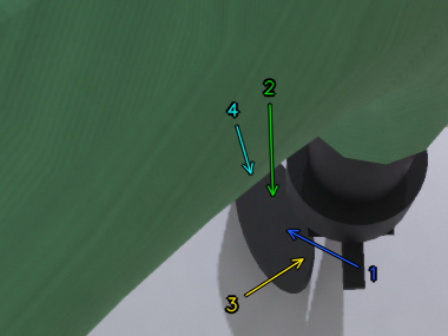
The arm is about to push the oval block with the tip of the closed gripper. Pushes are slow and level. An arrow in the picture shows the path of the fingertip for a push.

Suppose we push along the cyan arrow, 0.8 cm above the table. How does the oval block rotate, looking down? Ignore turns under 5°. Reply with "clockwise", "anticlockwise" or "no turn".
no turn
